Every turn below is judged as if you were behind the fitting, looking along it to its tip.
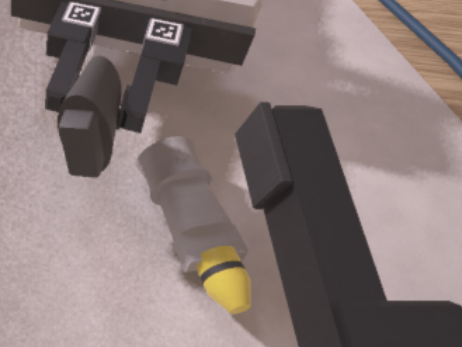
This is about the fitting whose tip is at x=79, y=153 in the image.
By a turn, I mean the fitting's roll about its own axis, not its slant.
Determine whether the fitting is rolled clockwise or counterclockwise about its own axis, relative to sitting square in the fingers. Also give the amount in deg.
clockwise, 15°
